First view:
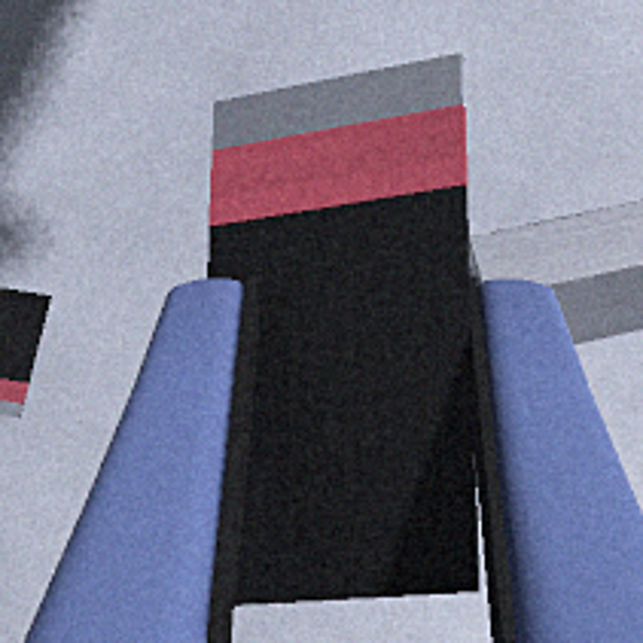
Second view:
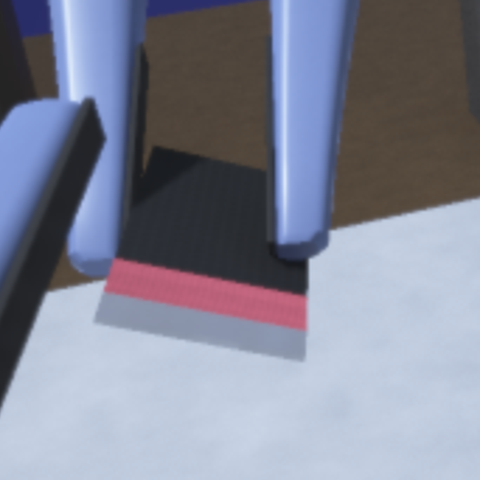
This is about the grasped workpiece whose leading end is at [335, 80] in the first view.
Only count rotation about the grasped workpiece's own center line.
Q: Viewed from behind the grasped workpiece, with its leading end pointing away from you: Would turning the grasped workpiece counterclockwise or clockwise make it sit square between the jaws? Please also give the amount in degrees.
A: Clockwise, 19 degrees
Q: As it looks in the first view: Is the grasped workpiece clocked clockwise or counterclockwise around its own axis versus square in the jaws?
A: Counterclockwise
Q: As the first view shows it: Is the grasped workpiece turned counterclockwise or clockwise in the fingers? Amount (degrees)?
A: Counterclockwise, 19 degrees
